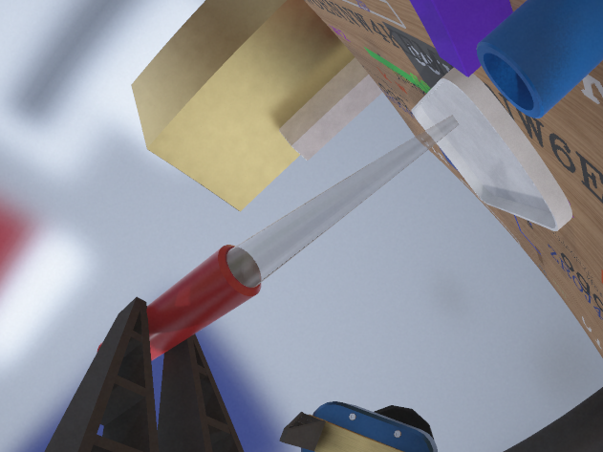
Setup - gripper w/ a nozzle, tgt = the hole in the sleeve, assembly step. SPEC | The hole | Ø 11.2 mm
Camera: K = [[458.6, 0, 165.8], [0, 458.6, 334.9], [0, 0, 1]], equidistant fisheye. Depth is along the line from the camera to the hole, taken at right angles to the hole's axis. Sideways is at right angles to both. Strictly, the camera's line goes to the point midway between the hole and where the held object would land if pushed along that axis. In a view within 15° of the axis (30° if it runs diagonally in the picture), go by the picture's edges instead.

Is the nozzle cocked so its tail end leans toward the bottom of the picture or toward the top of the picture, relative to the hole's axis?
up
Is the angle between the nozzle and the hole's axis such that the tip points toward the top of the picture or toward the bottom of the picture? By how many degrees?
down, 6 degrees
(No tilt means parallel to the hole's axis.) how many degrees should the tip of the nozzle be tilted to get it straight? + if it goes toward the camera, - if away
-14°
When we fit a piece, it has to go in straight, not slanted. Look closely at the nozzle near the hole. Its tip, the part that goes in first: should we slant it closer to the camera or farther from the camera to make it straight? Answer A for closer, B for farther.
B
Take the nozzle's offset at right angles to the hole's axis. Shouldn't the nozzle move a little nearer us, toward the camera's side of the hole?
No
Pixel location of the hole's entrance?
(508,81)
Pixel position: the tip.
(455,119)
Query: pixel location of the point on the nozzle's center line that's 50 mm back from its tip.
(242,268)
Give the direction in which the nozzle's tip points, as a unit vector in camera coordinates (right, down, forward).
[0.57, -0.38, -0.73]
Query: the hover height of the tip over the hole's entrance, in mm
12 mm
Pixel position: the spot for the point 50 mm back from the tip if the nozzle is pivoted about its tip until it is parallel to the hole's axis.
(234,310)
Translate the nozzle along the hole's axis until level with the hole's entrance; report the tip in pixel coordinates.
(505,75)
